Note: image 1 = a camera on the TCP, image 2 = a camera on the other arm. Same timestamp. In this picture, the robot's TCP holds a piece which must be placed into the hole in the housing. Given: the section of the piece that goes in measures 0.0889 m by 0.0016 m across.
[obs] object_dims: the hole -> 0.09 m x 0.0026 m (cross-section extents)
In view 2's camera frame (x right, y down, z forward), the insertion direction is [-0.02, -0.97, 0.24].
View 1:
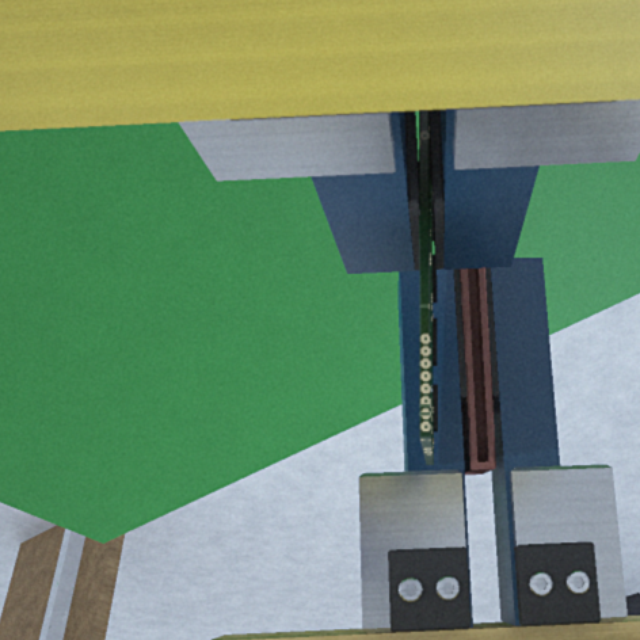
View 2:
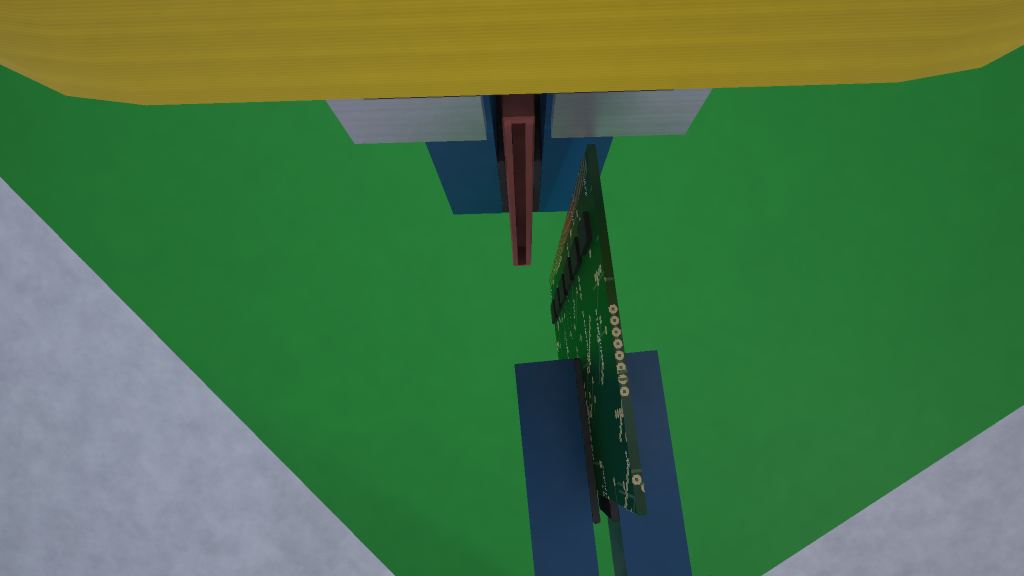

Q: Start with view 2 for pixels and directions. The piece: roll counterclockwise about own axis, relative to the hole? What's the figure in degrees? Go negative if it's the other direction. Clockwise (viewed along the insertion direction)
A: -2
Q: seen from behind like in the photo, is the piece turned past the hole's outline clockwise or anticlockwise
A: clockwise
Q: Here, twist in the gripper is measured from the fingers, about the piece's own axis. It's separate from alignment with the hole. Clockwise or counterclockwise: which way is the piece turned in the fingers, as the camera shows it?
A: clockwise
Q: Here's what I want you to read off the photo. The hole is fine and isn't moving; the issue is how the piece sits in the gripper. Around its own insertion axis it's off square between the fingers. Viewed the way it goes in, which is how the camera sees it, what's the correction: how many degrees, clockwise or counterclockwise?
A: 2 degrees counterclockwise
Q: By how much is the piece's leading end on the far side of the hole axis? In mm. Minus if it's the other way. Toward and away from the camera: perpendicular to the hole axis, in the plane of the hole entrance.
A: -1
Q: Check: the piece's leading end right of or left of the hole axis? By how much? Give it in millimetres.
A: Right, 11 mm
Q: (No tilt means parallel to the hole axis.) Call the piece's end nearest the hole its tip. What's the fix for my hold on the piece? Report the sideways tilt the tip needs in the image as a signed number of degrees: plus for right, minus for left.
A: 4°
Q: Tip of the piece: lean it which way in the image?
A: Right
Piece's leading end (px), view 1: (429,271)
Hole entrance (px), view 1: (473,272)
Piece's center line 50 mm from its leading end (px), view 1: (425,184)
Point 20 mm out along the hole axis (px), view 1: (484,244)
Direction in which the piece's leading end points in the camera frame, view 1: [0.03, 0.18, 0.98]
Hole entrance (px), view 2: (520,214)
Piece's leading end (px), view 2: (565,230)
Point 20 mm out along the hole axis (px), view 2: (522,292)
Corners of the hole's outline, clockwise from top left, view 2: (511,127), (526,126), (526,263), (518,263)
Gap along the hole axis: 5 mm
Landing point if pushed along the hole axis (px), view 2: (564,211)
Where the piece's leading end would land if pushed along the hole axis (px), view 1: (427,277)
